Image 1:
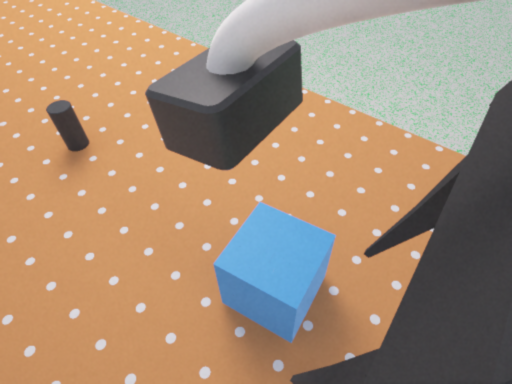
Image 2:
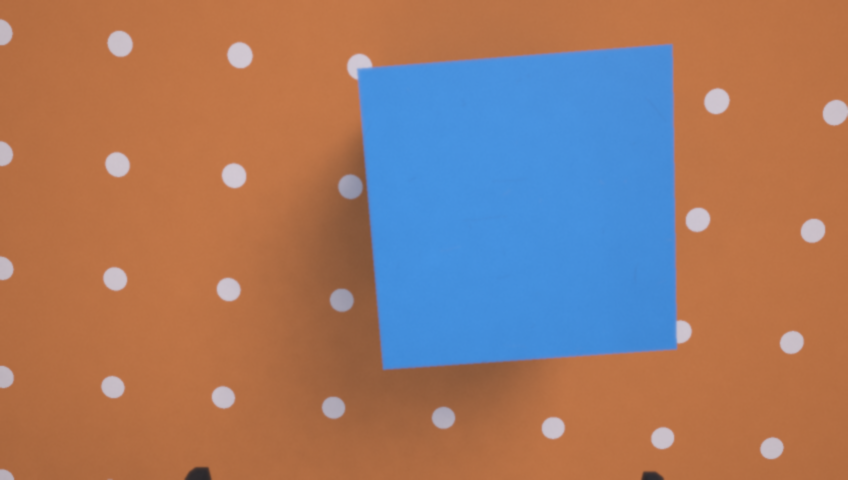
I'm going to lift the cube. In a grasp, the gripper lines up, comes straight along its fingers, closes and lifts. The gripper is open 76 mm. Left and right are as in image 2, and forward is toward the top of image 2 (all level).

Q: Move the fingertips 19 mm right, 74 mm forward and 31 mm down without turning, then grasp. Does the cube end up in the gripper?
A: Yes
